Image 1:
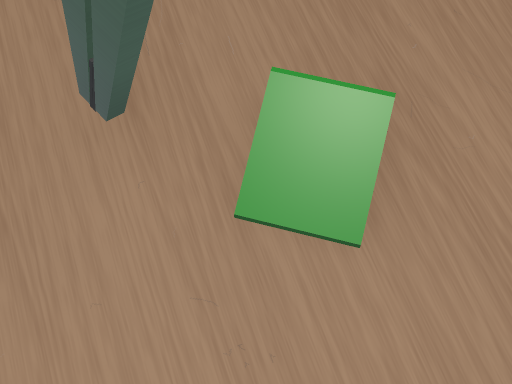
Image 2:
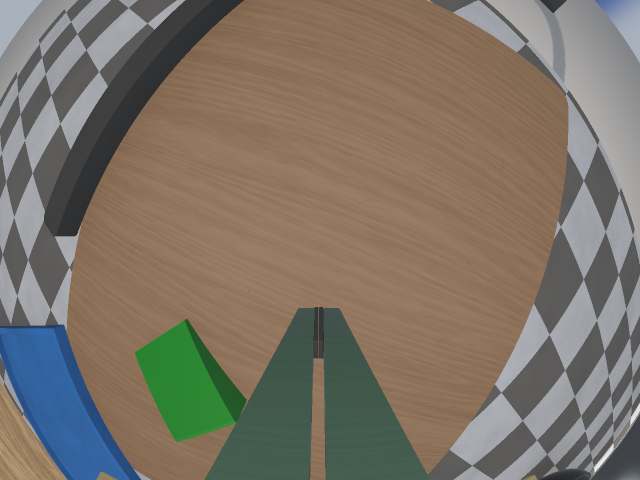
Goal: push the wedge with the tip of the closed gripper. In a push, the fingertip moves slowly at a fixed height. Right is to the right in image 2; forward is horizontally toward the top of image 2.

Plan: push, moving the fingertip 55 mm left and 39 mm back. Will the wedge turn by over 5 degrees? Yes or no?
No

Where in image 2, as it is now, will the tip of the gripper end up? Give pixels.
(207, 381)

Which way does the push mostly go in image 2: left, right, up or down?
left

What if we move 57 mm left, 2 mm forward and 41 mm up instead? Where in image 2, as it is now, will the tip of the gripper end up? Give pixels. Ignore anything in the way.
(141, 333)

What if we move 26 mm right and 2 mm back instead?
(378, 317)
